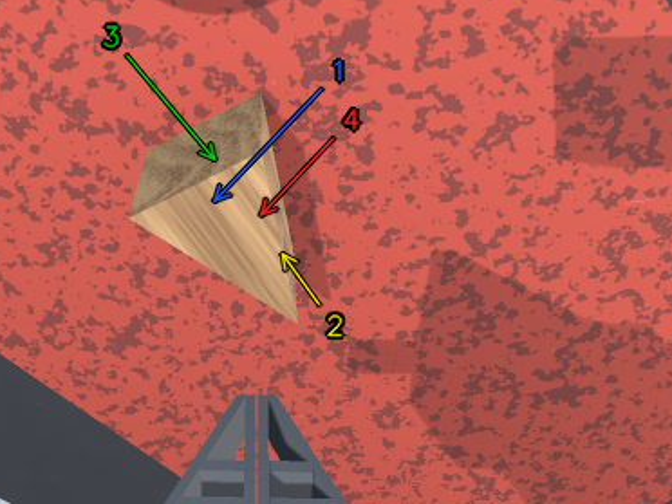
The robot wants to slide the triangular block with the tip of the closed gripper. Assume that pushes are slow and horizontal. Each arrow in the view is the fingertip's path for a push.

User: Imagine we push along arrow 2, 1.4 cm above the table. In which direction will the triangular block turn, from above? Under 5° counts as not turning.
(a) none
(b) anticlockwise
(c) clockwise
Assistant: a
